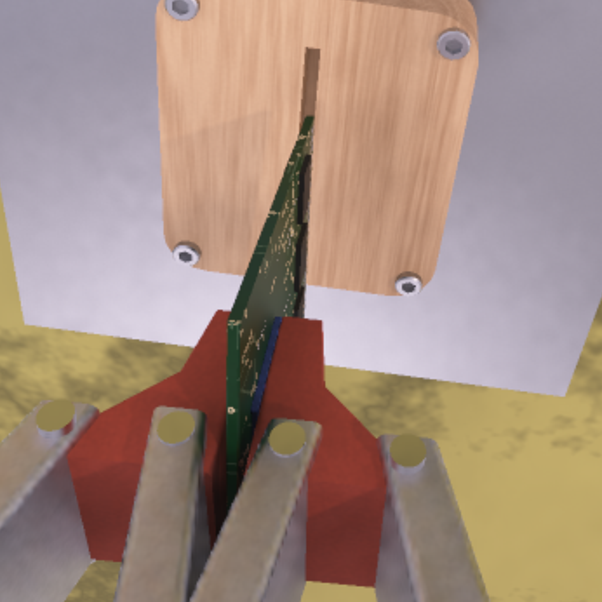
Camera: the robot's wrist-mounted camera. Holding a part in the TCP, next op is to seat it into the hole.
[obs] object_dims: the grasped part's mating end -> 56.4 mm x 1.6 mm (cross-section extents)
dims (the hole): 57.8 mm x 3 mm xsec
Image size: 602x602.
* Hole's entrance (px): (303, 167)
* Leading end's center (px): (304, 243)
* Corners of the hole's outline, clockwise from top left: (305, 47), (320, 49), (301, 267), (289, 265)
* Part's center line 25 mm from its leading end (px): (281, 324)
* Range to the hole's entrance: 16.6 cm
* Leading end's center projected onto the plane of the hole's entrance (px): (315, 197)
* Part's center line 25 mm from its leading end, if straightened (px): (279, 342)
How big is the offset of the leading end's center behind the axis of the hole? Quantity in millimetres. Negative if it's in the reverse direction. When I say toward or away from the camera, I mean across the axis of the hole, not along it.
7.3
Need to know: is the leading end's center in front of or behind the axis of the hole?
Behind
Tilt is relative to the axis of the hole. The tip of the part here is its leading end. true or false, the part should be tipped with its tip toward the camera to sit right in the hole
true
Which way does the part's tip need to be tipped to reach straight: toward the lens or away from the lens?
Toward the lens, by 9.4°.
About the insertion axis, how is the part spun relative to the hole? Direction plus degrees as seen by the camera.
CCW 2.9°
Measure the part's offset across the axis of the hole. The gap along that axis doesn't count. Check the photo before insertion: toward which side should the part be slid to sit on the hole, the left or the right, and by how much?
The left, 4.2 mm
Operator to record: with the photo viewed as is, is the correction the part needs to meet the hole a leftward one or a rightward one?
Leftward
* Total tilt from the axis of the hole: 9.4°
